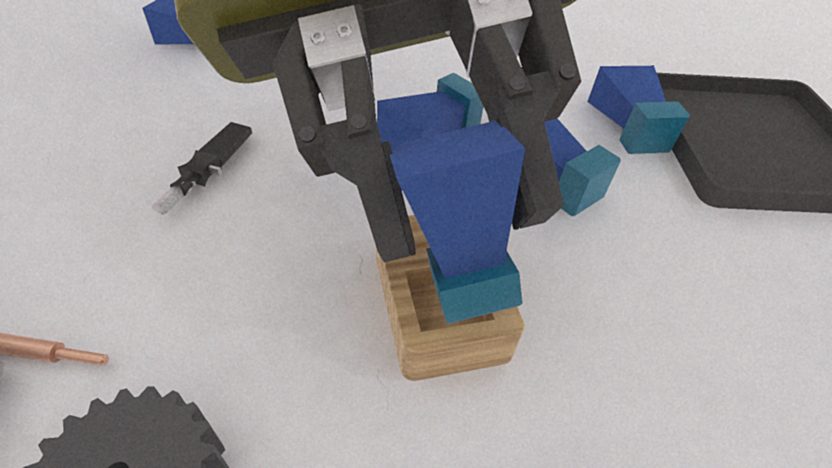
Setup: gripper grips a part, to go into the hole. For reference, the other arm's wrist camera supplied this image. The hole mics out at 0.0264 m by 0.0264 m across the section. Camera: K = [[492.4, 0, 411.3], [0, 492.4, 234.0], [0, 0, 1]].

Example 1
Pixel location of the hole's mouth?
(448, 294)
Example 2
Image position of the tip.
(475, 292)
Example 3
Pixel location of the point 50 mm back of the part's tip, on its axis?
(452, 154)
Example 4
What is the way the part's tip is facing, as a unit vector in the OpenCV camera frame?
[0.19, 0.83, 0.52]
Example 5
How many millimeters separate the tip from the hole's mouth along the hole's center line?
11.1 mm
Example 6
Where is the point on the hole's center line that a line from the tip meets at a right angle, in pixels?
(451, 275)
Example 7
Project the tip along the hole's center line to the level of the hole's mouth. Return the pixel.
(470, 310)
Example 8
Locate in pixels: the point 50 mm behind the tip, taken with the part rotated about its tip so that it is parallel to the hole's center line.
(503, 178)
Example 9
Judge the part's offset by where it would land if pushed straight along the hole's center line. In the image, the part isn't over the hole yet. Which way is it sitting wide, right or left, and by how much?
Right, 8.8 mm
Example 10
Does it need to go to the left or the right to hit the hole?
left
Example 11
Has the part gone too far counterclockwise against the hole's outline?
No
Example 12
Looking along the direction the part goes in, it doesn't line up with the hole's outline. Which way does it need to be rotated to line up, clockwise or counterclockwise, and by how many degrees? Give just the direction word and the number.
counterclockwise 2.9
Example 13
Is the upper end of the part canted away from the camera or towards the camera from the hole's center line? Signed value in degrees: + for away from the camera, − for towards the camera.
12.0
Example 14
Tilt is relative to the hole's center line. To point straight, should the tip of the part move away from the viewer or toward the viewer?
away
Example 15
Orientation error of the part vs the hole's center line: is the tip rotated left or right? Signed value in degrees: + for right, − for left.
17.3
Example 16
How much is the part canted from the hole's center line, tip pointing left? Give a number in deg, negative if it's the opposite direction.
-17.3
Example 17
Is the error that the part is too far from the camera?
No
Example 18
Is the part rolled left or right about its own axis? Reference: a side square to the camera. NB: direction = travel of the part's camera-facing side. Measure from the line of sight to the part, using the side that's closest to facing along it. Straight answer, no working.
right
